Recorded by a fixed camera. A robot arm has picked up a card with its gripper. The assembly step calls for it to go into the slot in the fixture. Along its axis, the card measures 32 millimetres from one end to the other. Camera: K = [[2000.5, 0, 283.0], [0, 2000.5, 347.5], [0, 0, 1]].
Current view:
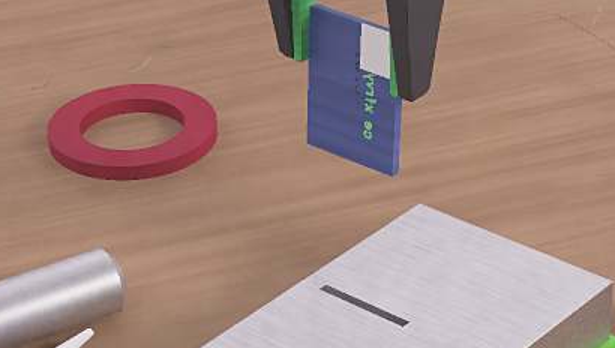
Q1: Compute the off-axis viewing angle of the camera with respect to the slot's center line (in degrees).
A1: 56°
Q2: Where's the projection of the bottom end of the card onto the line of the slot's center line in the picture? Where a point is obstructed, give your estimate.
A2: [360, 168]
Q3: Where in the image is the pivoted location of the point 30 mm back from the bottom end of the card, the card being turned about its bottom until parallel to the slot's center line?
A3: [348, 32]
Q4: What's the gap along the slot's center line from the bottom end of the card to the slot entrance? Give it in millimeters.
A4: 35 mm
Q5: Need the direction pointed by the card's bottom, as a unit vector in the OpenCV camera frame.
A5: [-0.02, 0.86, 0.52]
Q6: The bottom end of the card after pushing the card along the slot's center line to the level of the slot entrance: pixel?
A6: [355, 294]
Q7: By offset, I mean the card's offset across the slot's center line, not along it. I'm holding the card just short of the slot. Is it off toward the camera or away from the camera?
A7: It's off away from the camera.
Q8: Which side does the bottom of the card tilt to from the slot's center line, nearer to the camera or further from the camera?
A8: nearer
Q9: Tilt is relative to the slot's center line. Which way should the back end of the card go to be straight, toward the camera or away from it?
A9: Toward the camera, by 4°.
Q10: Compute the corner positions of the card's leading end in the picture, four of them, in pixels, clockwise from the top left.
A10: [306, 144], [312, 141], [398, 174], [392, 177]
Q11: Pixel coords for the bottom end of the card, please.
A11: [351, 159]
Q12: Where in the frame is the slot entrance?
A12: [363, 305]
